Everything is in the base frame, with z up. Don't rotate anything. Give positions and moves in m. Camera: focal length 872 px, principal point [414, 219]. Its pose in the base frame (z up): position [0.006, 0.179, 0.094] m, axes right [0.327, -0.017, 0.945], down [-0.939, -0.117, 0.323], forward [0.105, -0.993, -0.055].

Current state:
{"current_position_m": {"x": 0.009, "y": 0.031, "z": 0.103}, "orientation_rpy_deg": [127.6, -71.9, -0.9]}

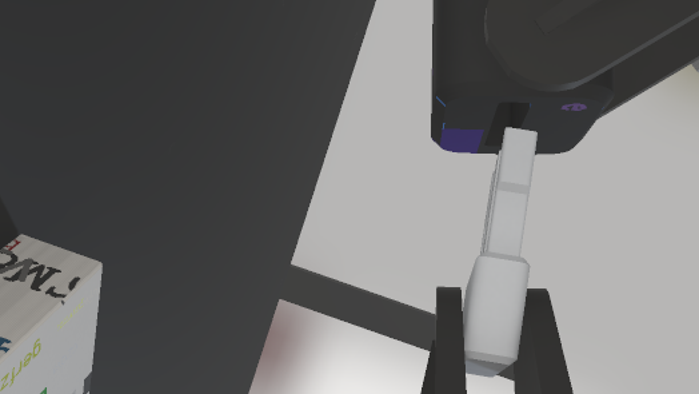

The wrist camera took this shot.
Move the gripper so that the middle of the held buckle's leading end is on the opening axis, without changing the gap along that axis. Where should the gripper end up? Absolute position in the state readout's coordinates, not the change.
{"x": 0.008, "y": 0.014, "z": 0.104}
